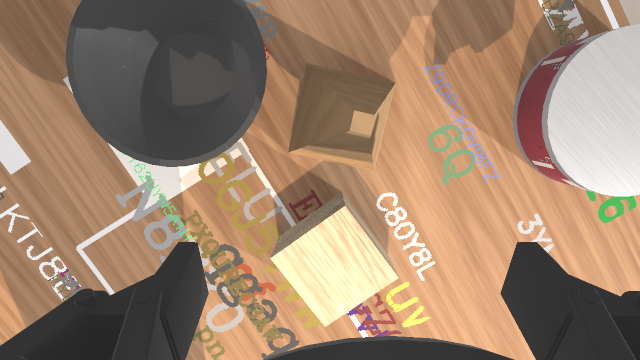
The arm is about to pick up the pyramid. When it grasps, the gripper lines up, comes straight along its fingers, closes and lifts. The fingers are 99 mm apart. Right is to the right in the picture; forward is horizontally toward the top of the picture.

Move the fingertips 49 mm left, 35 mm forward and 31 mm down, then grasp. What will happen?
A finger hits the pyramid on the way in.

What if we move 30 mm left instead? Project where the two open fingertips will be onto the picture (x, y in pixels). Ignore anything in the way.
(112, 268) and (414, 268)
